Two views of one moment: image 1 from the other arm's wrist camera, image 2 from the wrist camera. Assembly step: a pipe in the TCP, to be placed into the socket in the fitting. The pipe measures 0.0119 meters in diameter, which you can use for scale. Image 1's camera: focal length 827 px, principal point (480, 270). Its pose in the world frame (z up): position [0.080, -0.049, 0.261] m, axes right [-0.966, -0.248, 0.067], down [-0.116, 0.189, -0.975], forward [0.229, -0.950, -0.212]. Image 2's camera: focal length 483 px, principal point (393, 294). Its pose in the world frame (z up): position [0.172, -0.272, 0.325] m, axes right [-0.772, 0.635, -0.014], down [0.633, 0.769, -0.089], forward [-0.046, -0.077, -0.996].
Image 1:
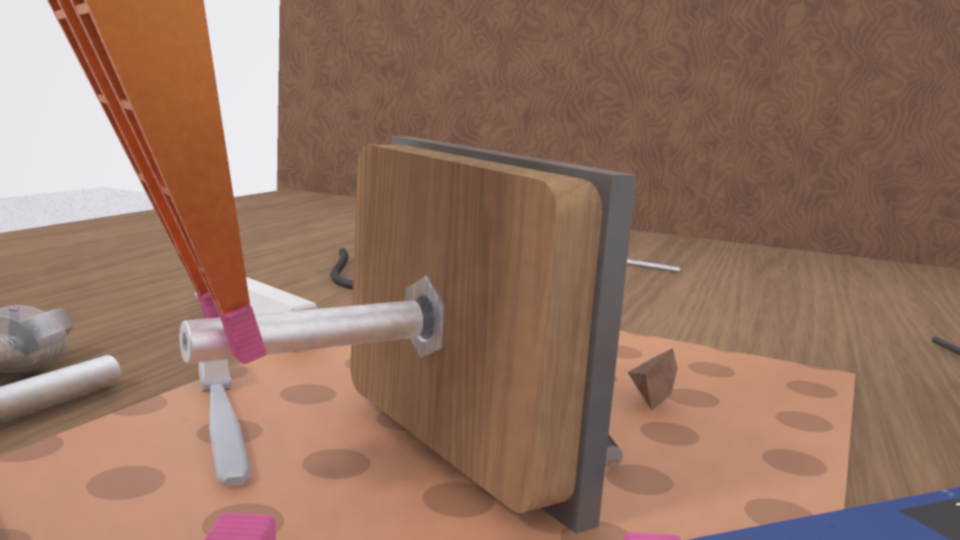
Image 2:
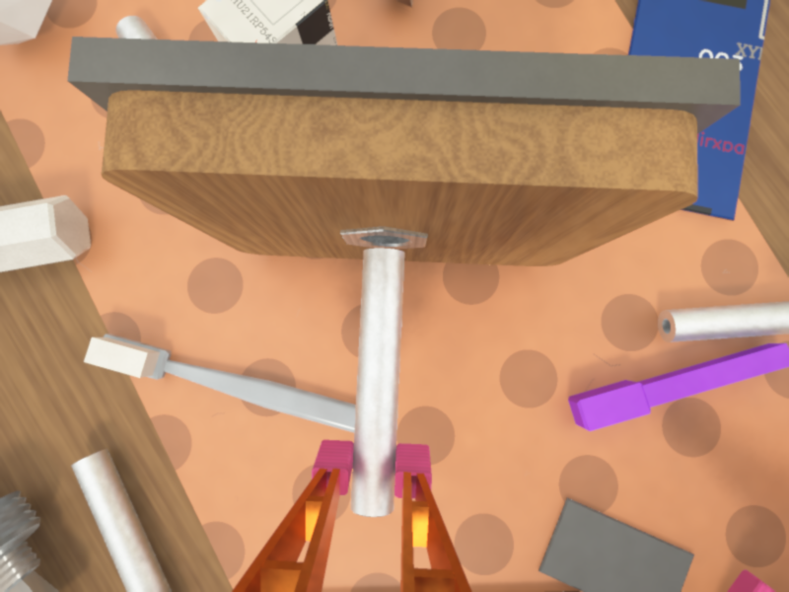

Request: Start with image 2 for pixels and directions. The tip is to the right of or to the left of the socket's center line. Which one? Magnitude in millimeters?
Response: 0.0 mm

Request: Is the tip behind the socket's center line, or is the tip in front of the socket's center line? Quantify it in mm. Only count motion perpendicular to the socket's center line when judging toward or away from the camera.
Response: 0.1 mm behind

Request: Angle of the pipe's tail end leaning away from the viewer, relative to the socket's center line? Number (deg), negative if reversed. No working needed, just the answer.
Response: -0.3

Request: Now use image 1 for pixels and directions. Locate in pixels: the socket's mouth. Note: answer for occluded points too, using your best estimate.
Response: (422, 317)

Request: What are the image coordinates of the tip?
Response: (413, 318)

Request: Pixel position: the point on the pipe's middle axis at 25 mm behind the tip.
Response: (341, 326)

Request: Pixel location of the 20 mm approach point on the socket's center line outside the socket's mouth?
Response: (366, 323)

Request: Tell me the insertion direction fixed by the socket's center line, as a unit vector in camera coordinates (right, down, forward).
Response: [0.83, -0.06, 0.55]

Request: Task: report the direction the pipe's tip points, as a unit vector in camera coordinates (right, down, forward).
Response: [0.83, -0.06, 0.55]

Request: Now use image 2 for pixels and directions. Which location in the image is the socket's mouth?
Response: (384, 241)

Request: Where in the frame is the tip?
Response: (384, 252)

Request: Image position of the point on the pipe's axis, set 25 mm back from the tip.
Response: (380, 339)

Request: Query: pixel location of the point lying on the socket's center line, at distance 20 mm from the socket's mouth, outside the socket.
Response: (381, 310)

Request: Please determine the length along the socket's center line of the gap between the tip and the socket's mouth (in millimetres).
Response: 3.2

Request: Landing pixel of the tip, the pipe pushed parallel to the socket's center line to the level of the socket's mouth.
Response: (384, 241)

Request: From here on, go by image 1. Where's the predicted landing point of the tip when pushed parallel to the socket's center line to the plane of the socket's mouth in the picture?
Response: (422, 318)

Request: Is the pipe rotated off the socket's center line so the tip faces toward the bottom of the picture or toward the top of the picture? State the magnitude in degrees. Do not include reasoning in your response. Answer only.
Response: 0.3° down
